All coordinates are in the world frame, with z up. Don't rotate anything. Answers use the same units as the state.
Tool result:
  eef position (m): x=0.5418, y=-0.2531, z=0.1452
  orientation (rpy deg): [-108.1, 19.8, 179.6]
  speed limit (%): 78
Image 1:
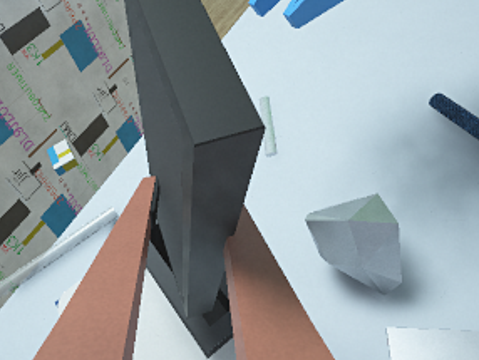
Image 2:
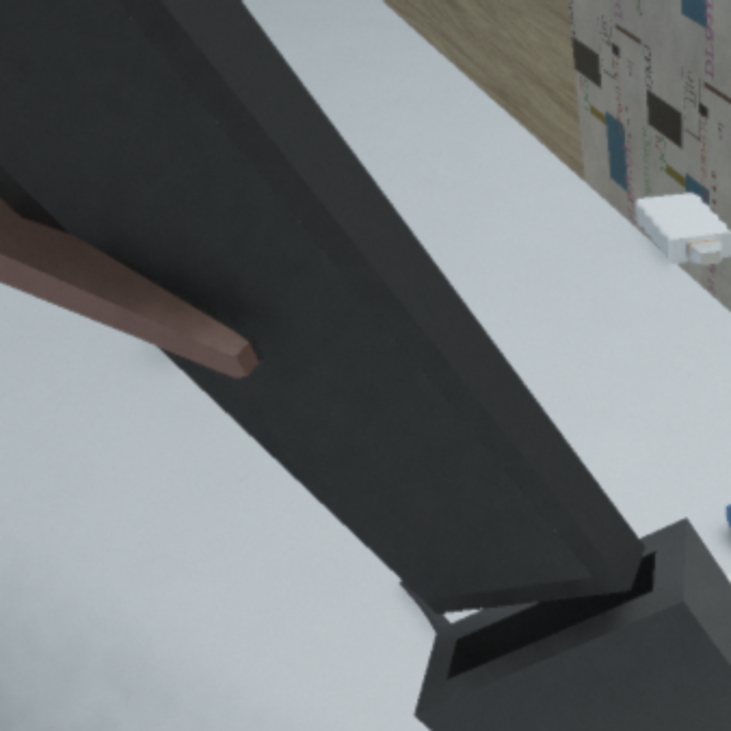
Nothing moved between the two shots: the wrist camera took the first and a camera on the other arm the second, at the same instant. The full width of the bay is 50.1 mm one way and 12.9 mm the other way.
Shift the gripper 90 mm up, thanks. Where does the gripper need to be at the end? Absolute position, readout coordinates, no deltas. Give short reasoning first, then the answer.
Now at x=0.5418, y=-0.2531, z=0.1452
Move by x=0.0000, y=0.0000, z=0.0900
x: 0.5418 + 0.0000 = 0.5418
y: -0.2531 + 0.0000 = -0.2531
z: 0.1452 + 0.0900 = 0.2352
Answer: x=0.5418, y=-0.2531, z=0.2352
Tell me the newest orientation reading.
[-108.1, 19.8, 179.6]
